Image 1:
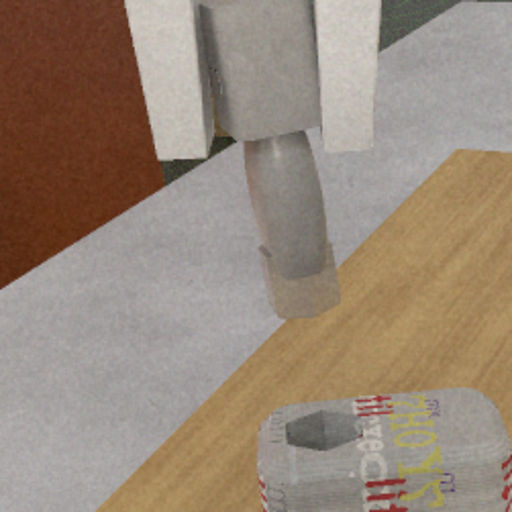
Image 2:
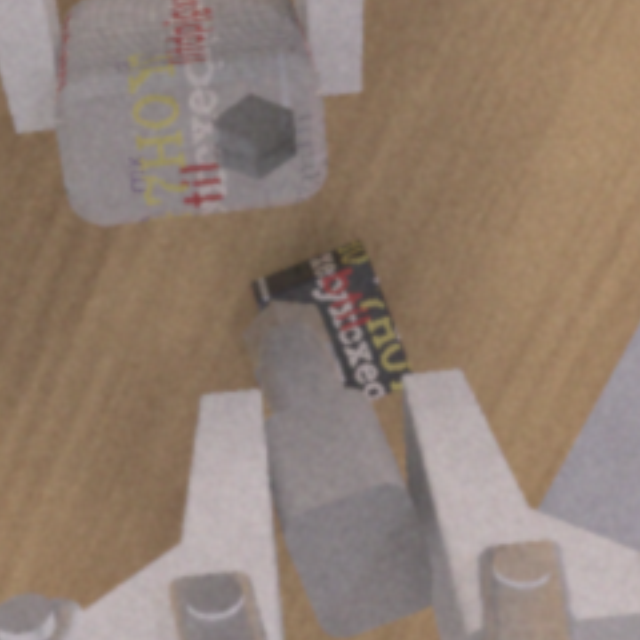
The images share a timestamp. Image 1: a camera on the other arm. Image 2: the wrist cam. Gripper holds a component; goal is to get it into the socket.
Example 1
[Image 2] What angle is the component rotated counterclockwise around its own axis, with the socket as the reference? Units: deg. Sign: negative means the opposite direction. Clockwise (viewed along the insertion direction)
14

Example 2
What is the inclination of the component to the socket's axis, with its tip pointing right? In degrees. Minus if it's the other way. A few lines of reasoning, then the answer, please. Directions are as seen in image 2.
Tip at (285, 334)
30 mm back along its center line: (338, 487)
If it were straight, that would be at (318, 491)
The difference has a component of 20.9 px right
At about 10.08 px/mm, that's 20.9 / 10.08 = 2.1 mm
Its back end leans asin(2.1 / 30) = 4° that way, so its tip points left
Final answer: -4

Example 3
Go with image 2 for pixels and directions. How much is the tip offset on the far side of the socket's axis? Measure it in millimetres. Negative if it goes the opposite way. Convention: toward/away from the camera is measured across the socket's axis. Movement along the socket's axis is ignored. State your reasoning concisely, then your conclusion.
Image 2: tip at (285, 334), socket at (254, 137)
Image 1: tip at (305, 305), socket at (323, 429)
Let g be the gap along the axis, d the offset away from image 2's camera, and s the offset to the right in image 2
s ≈ -1.3 mm
In image 2 it looks 23.6 mm out along the axis: 0.4 g + 0.92 d + 0.01 s = 23.6
In image 1 it looks 17.5 mm out along the axis: 0.88 g + 0.46 d - 0.04 s = 17.5
Solving: g = 8.3 mm, d = 22.1 mm
Final answer: 22.1

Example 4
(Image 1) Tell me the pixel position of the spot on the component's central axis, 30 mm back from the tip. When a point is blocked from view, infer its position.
(265, 89)

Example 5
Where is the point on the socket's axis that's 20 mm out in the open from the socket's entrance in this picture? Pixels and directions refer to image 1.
(307, 278)

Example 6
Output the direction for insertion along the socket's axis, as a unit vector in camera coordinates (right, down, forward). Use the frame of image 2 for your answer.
[-0.10, -0.44, 0.89]

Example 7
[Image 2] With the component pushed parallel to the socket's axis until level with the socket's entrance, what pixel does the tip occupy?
(278, 300)

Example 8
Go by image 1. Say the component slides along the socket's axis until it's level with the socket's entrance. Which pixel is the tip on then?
(311, 358)
